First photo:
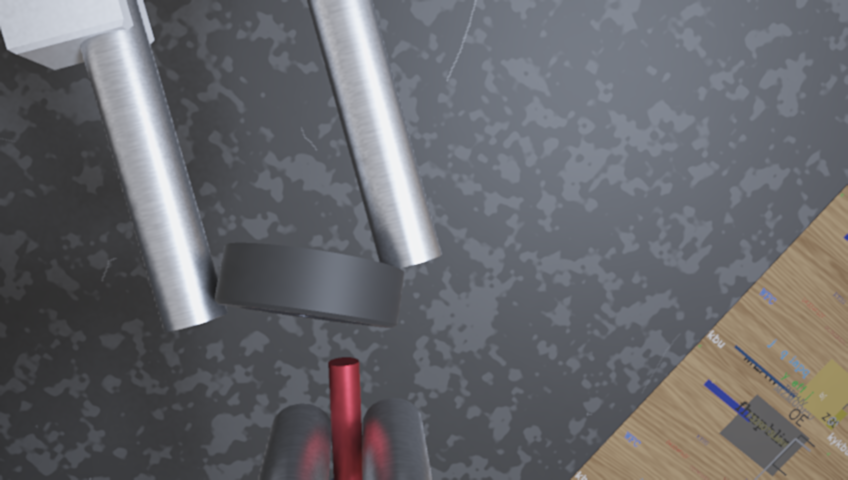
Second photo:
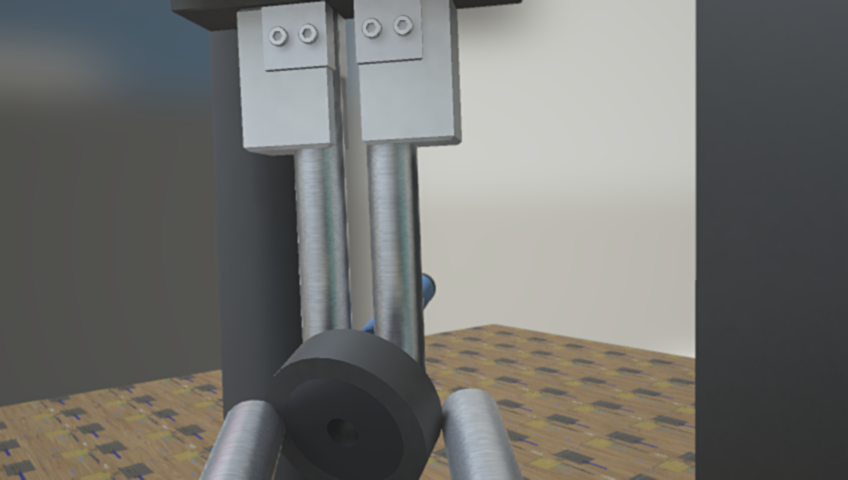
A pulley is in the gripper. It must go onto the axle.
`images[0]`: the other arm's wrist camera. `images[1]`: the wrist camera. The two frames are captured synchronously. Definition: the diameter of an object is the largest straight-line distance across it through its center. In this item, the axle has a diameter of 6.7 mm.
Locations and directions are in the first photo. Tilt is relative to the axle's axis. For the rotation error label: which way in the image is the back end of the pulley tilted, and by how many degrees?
Right, 11°

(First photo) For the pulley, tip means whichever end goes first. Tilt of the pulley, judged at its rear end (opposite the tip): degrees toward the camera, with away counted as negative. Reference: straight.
-15°

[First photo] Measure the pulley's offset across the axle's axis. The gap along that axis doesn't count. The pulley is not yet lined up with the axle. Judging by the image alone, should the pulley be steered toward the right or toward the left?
Toward the right
